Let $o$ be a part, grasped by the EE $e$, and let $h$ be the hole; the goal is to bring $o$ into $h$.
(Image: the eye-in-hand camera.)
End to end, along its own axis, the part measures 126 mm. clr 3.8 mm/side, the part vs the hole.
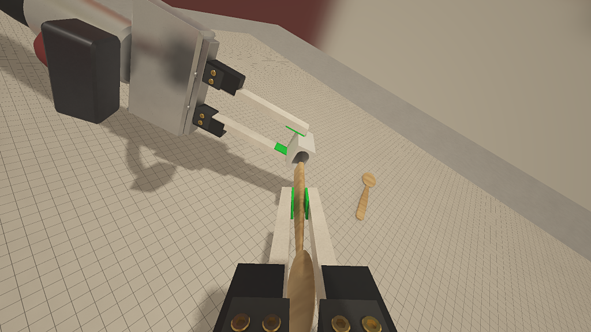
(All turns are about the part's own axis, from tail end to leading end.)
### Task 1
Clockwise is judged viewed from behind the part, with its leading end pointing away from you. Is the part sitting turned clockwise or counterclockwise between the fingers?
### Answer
Clockwise
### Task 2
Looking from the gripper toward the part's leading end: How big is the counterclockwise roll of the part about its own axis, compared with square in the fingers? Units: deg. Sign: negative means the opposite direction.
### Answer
-26
